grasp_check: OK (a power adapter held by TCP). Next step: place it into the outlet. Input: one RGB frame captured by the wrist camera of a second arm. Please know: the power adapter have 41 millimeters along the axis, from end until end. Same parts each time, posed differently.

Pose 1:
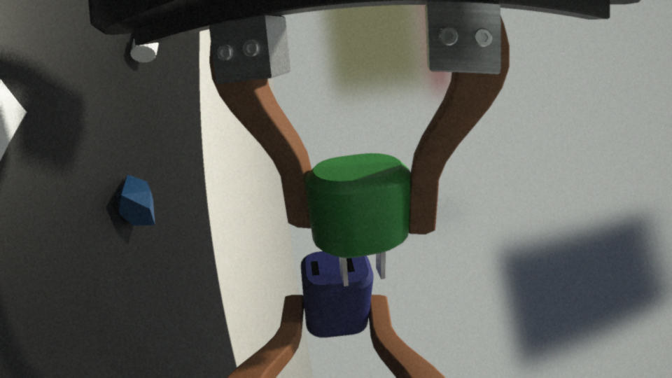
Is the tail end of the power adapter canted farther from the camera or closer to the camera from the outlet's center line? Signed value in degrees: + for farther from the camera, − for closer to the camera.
5
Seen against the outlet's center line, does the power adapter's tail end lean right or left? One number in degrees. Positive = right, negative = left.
-5
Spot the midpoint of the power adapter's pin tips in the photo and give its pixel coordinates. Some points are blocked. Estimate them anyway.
x=362, y=277
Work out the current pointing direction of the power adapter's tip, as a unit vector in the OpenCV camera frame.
[0.08, 0.90, 0.43]

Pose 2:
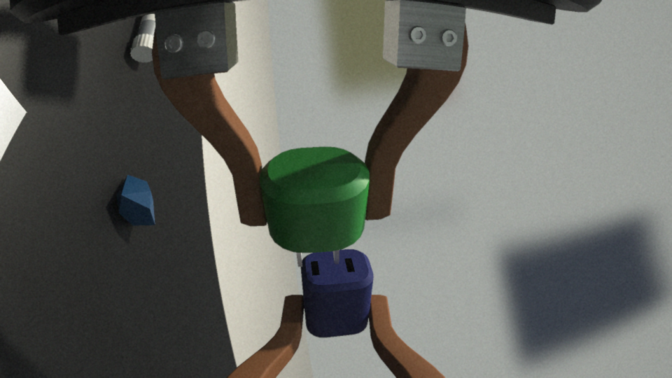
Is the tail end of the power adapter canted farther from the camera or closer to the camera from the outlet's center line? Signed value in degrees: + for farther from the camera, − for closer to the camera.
-10
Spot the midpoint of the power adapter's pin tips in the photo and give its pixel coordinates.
x=317, y=259
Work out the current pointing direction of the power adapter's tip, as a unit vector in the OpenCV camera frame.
[-0.01, 0.76, 0.65]

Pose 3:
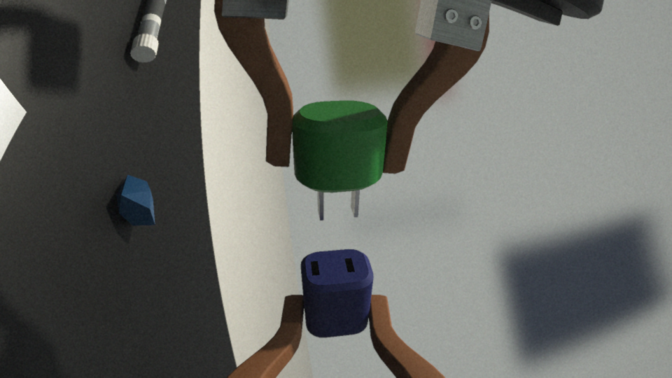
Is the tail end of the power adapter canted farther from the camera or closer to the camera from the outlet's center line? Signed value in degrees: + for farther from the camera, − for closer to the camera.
-3
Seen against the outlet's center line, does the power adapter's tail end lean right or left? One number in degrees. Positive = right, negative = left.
0
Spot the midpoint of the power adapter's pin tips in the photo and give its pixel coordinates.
x=337, y=214
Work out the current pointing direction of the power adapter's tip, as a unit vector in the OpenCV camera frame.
[-0.01, 0.83, 0.55]

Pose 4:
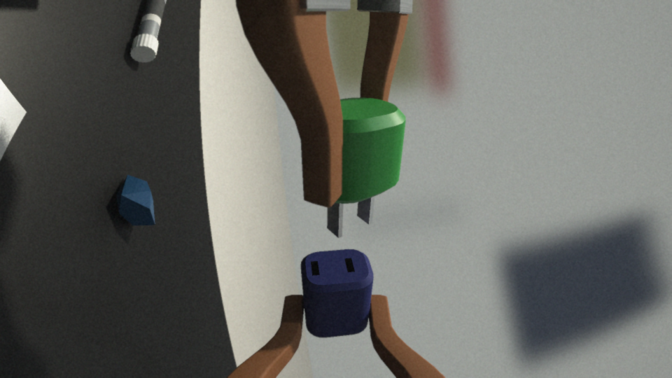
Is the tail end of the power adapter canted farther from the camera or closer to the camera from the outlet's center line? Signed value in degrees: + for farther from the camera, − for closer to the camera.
0
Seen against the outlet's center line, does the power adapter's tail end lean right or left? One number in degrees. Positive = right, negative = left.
1
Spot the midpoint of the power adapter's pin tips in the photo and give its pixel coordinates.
x=349, y=226
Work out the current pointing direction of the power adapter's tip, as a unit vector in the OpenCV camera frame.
[-0.02, 0.86, 0.50]

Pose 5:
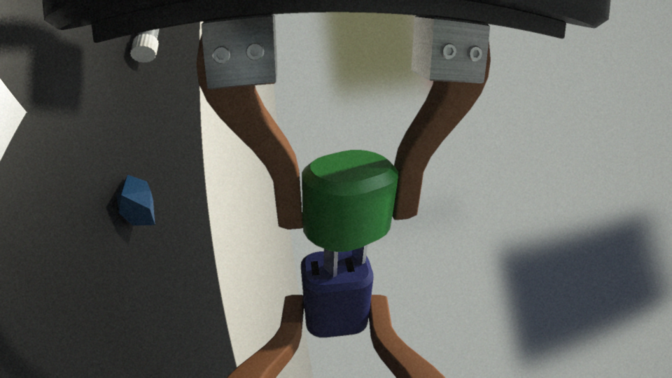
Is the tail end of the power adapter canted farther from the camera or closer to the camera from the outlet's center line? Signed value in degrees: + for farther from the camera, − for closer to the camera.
0
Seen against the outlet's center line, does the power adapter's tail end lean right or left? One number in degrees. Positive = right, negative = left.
1
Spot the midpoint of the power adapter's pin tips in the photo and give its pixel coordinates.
x=344, y=265
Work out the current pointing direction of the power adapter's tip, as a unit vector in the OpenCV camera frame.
[-0.03, 0.86, 0.50]

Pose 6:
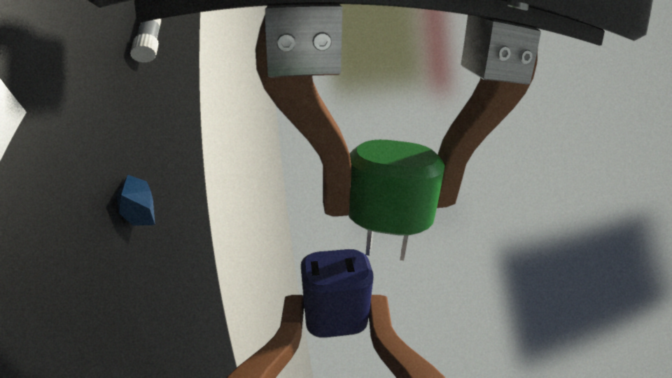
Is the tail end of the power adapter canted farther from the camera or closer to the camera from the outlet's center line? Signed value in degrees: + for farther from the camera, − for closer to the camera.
0
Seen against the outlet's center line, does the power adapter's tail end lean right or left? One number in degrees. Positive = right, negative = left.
0
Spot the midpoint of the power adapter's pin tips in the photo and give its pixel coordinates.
x=385, y=253
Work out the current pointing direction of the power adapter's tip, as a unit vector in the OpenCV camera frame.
[-0.01, 0.86, 0.51]
